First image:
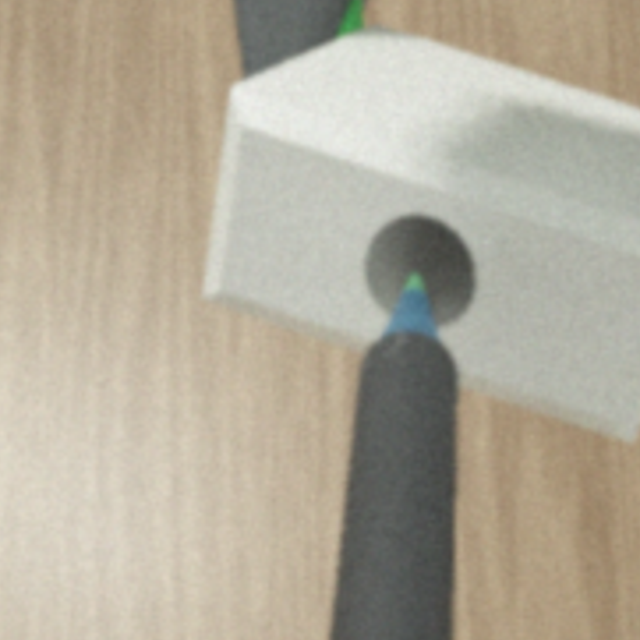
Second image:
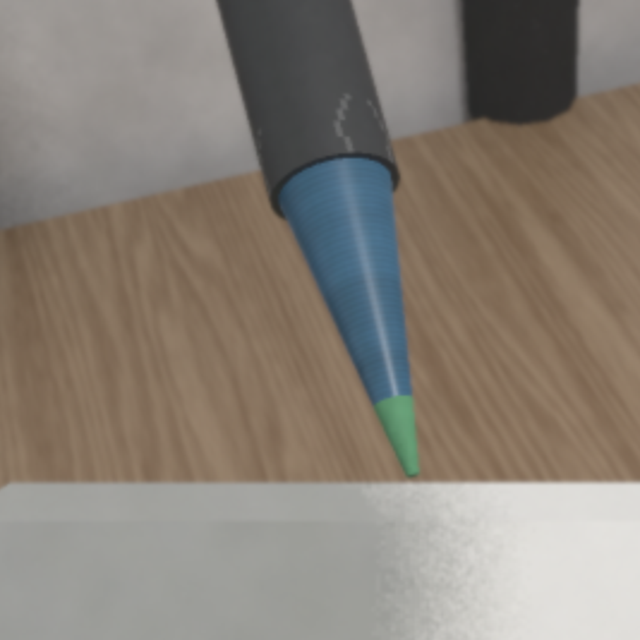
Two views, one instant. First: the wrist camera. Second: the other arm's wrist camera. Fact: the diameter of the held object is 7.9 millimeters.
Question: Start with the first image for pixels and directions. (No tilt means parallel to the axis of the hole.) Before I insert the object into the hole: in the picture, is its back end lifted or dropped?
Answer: Dropped
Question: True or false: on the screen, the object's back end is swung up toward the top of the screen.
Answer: False
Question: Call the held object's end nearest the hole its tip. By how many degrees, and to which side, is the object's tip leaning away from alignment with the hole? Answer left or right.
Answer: 13 degrees, left
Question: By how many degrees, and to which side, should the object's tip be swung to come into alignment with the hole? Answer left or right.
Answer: 13 degrees, right
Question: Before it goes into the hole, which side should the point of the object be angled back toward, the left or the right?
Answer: It should be angled back toward the right.
